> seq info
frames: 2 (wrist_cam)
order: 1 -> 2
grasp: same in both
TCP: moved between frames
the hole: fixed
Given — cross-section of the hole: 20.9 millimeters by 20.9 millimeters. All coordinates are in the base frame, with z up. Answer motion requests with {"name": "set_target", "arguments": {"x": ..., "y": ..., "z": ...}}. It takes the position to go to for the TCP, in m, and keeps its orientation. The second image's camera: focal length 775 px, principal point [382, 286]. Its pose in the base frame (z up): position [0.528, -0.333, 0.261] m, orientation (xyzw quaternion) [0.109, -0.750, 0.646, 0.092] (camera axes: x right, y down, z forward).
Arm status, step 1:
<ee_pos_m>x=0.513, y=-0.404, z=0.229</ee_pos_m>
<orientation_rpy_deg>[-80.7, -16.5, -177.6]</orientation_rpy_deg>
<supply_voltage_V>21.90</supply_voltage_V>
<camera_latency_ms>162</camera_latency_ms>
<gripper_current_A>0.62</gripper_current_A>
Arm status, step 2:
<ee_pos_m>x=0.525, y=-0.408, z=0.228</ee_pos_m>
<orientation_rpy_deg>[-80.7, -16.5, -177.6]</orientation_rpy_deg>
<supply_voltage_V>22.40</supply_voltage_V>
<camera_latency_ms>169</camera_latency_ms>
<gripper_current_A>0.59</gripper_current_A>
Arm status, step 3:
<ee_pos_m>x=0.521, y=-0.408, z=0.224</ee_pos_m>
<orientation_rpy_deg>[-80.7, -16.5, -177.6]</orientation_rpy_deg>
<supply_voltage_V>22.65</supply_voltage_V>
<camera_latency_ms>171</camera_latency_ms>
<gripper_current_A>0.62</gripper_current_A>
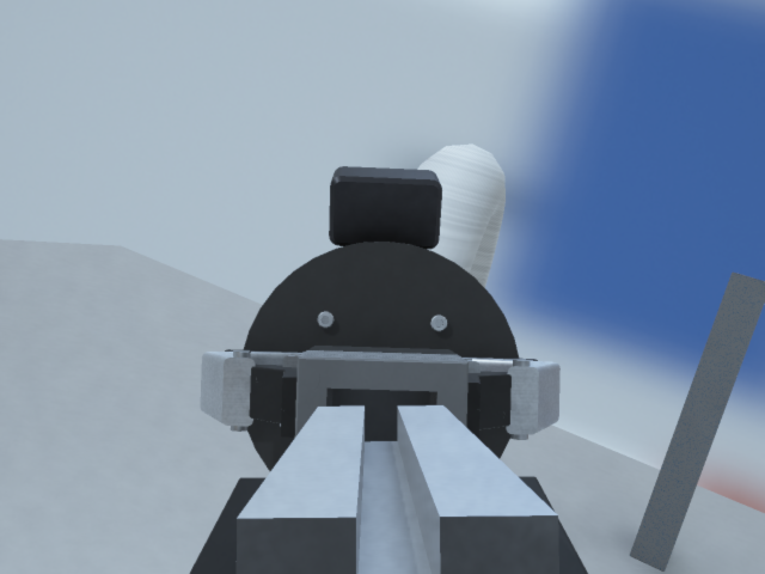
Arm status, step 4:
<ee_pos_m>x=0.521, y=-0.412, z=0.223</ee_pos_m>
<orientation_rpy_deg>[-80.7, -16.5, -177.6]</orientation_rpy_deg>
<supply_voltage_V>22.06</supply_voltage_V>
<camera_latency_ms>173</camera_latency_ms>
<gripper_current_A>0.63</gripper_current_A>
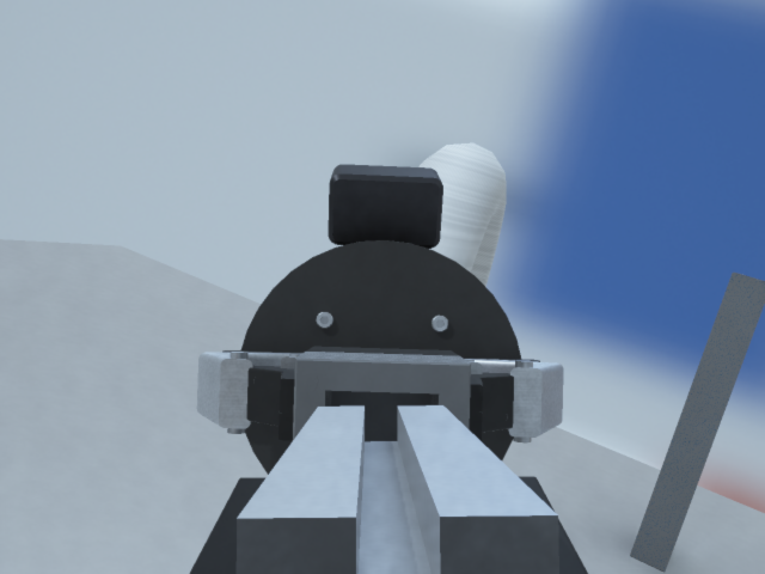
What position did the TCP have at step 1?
x=0.513, y=-0.404, z=0.229
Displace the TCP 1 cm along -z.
{"name": "set_target", "arguments": {"x": 0.521, "y": -0.412, "z": 0.213}}
